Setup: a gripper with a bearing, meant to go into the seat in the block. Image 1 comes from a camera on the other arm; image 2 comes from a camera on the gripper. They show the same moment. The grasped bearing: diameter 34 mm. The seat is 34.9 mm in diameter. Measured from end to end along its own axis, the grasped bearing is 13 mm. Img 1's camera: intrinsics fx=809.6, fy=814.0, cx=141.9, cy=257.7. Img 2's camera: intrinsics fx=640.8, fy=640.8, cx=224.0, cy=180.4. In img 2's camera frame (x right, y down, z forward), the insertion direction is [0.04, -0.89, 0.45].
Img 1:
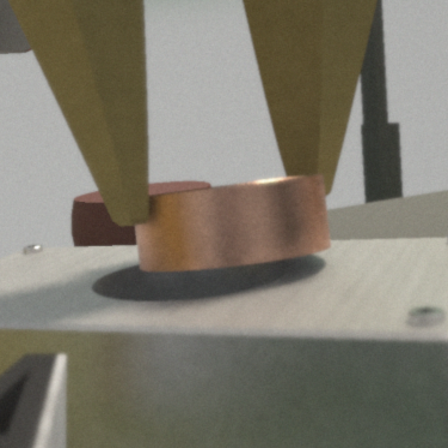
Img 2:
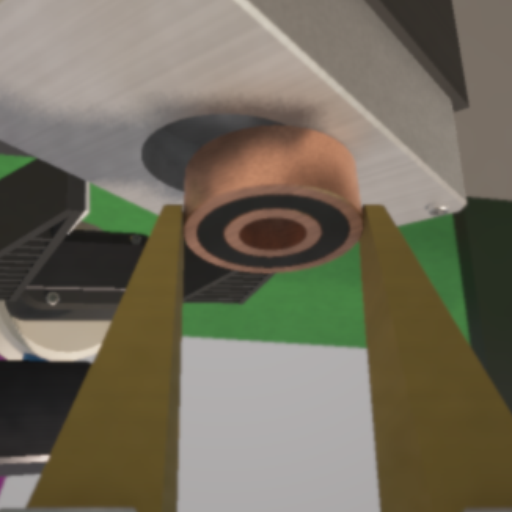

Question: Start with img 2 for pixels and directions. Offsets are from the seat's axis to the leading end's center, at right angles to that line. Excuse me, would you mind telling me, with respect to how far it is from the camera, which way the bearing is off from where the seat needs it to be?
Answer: Too far from the camera
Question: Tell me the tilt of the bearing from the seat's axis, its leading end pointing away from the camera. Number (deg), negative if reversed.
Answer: +6.5
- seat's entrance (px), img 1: (188, 275)
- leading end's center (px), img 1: (234, 257)
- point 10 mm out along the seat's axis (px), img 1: (183, 220)
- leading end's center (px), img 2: (270, 178)
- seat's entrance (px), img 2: (229, 161)
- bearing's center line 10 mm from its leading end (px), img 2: (272, 221)
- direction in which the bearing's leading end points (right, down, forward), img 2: [0.00, -0.83, 0.55]
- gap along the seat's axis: 2 mm
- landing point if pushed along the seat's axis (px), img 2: (270, 168)
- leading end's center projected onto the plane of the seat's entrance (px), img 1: (235, 269)
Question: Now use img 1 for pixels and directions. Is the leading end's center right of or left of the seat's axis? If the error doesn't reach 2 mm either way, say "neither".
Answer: right
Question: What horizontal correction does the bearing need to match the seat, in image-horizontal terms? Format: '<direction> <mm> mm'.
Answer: left 8 mm
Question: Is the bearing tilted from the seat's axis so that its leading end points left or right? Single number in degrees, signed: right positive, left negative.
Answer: +1.4
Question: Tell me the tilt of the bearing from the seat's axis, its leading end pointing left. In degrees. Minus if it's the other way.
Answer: -1.4
